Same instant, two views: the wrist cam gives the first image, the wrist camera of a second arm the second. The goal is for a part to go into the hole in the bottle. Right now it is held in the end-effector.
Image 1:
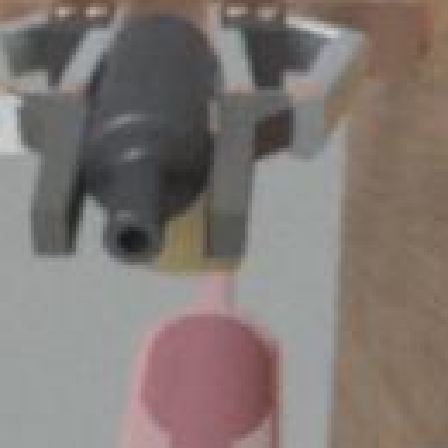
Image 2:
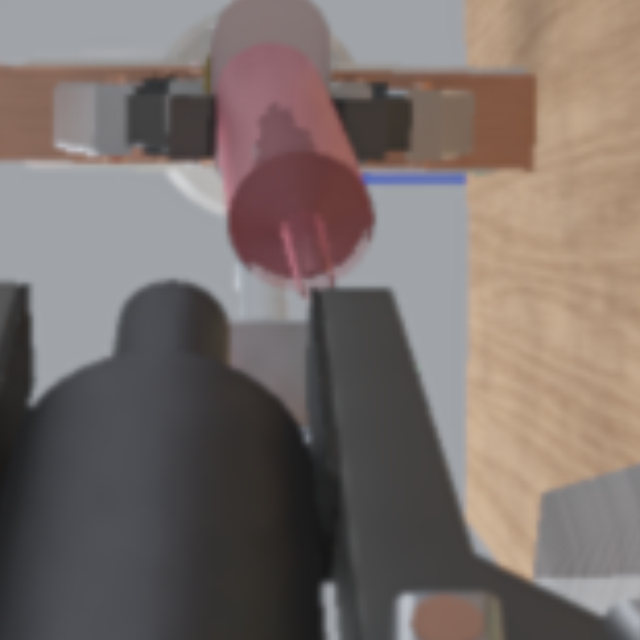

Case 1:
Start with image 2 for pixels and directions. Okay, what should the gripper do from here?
Swing the part's rear end 2° right and 7° toward the camera, pivoting on its tip. Shift the part 16 mm left and 9 mm toward the camera. Then slide it straight in.
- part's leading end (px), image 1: (219, 282)
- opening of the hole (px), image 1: (133, 240)
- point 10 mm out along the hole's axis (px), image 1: (128, 271)
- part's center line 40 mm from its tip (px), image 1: (203, 427)
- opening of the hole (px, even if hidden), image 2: (173, 327)
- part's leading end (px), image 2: (317, 286)
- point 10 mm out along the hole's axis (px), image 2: (177, 281)
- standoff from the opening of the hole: 25 mm
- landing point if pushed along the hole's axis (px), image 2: (329, 399)
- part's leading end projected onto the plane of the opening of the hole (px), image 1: (222, 202)
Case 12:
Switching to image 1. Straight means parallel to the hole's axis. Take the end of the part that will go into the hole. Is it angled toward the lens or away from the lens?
Away from the lens
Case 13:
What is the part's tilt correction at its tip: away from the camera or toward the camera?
The tip needs 6° toward the camera.
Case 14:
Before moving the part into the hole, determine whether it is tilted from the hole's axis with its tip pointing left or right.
right
